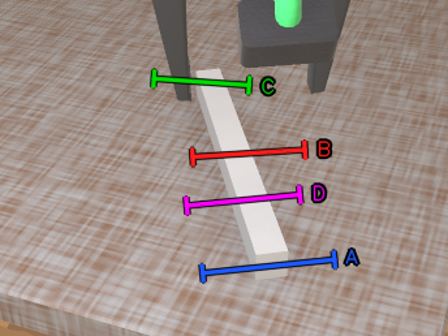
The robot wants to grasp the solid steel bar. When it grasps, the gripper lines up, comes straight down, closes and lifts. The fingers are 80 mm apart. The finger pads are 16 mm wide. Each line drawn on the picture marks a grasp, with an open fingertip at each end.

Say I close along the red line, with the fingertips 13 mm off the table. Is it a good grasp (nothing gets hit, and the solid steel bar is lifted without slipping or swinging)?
Yes.
